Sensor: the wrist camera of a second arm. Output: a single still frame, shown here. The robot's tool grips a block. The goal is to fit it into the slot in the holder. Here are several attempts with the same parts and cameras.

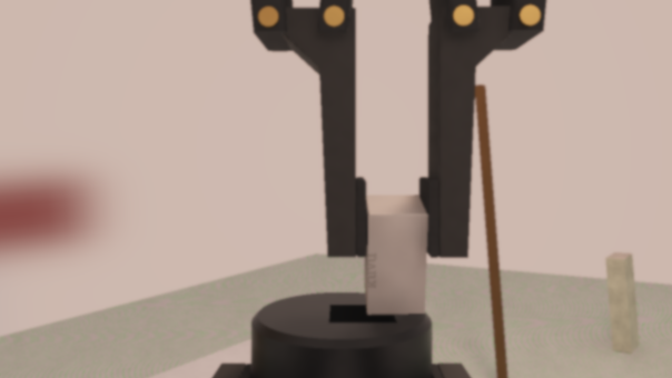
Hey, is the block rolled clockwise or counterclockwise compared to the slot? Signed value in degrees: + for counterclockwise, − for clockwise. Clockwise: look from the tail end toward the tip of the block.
+1

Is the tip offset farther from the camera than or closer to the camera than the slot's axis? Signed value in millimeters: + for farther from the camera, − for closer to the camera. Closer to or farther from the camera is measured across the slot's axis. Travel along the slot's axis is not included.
+5.3

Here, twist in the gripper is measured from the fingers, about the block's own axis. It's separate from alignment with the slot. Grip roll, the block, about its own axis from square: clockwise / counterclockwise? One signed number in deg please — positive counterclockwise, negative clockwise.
+2

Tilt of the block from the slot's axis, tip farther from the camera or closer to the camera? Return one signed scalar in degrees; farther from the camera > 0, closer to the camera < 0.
+16

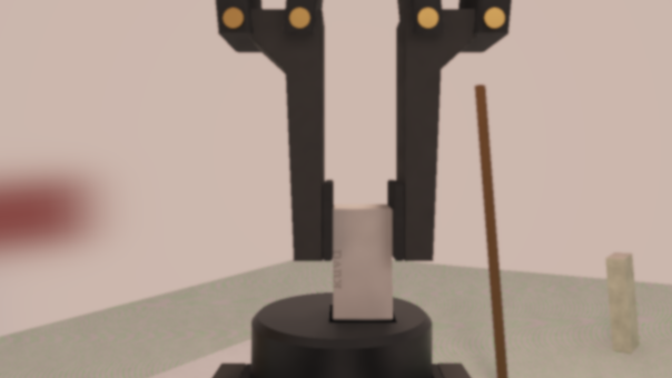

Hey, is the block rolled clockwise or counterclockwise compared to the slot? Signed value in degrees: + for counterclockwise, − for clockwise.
0

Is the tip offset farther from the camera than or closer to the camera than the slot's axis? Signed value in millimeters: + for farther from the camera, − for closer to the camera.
0.0

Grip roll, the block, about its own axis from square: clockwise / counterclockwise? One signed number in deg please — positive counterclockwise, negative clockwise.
0

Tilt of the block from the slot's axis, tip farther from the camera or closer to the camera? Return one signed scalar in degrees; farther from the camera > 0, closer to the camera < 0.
0

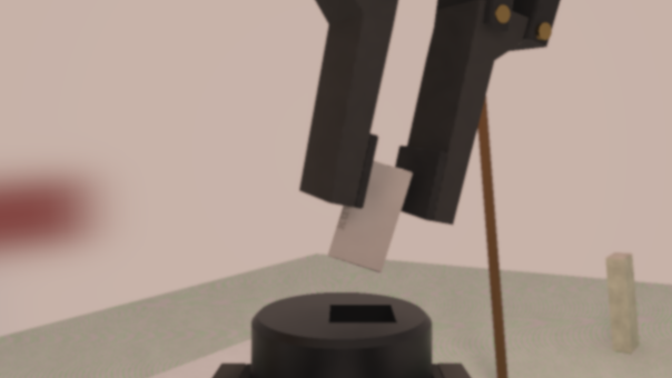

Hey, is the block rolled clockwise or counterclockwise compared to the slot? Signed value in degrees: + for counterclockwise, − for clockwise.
-2

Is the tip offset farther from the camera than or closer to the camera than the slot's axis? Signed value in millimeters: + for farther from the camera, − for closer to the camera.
+7.1

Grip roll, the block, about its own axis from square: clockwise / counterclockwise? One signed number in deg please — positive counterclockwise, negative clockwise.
-29

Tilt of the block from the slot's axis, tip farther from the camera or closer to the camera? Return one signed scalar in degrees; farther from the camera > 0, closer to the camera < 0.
0

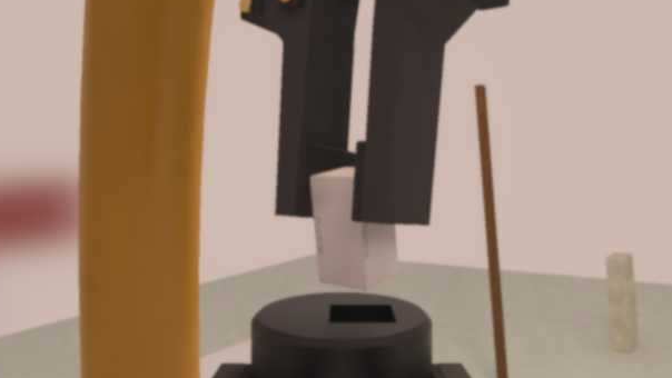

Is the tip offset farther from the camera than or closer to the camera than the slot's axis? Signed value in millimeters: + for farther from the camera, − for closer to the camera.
-1.6

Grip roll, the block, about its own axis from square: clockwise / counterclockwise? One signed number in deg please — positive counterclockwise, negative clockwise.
0

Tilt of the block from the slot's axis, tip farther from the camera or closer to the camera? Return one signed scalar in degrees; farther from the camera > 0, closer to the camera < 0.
+7

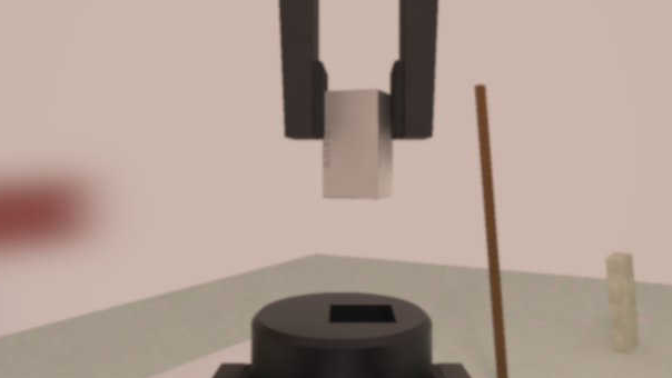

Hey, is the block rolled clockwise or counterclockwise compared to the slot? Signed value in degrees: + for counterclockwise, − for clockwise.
-20

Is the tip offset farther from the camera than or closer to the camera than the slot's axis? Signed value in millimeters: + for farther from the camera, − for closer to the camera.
+1.5

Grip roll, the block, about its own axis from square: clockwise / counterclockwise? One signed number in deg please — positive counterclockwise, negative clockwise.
-17

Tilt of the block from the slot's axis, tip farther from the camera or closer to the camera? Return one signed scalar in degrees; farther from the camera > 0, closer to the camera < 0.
0

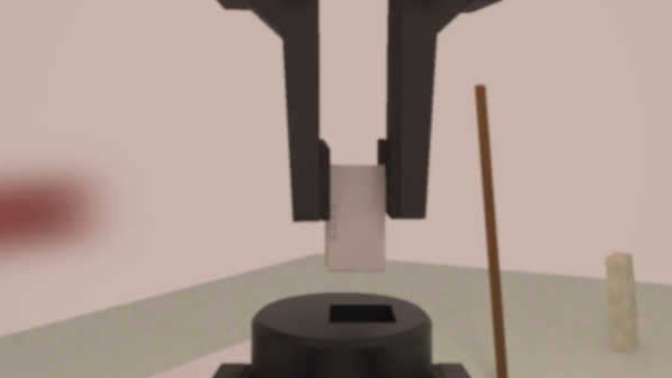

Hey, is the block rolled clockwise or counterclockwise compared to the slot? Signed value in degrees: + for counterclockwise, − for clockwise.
+6

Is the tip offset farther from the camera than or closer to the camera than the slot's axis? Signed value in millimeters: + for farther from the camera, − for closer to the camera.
+4.5

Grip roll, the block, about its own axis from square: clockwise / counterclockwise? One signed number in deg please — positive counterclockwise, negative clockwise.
0

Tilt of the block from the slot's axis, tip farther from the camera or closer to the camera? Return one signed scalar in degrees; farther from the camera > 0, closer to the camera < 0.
-6
